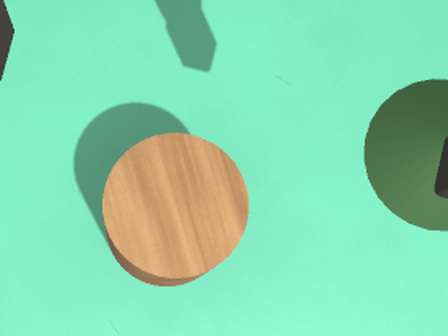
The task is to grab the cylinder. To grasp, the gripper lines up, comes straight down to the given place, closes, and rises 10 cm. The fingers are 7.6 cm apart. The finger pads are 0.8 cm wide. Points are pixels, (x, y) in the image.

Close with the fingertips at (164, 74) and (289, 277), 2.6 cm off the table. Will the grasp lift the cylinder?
No.
